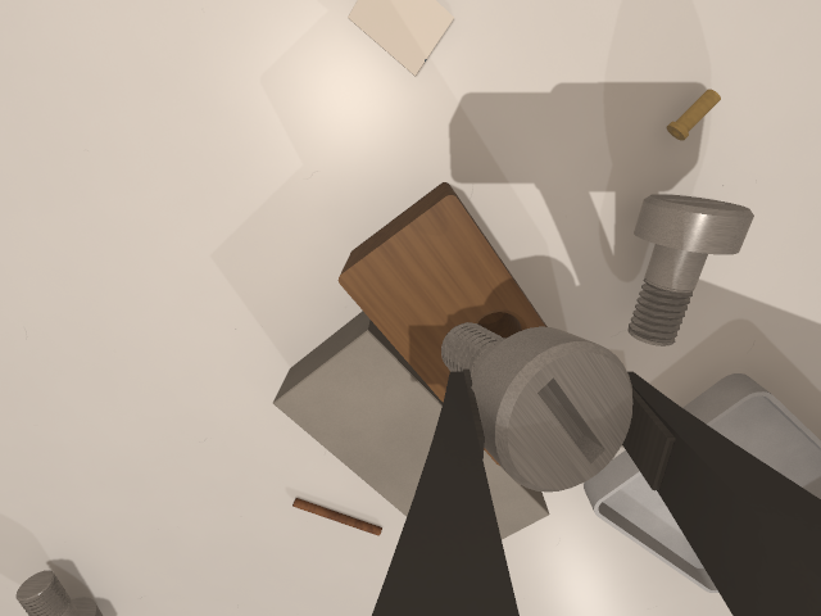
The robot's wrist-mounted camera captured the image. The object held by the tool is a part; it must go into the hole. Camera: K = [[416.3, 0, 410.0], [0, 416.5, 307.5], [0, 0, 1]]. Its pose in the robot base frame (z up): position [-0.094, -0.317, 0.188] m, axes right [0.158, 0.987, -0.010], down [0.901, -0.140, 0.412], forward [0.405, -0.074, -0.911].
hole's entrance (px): (498, 335)
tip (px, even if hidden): (465, 348)
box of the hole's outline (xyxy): [474, 314, 522, 356]
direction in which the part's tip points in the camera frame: [-0.29, -0.19, 0.94]
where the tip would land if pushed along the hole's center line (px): (459, 323)
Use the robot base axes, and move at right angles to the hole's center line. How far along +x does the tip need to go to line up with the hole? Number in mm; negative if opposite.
8.5
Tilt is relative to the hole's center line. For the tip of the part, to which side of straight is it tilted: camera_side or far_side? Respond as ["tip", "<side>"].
["tip", "far_side"]
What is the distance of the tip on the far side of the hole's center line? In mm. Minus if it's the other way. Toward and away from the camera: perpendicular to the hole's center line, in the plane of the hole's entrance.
-11.0
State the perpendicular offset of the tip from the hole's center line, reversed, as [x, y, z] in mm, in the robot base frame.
[8.5, 15.5, 0.0]
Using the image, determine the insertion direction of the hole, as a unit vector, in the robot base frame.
[0.00, 0.00, -1.00]
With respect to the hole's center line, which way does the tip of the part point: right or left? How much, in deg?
20° left
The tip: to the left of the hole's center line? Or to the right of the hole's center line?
left
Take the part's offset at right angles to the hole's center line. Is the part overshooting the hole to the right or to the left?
left
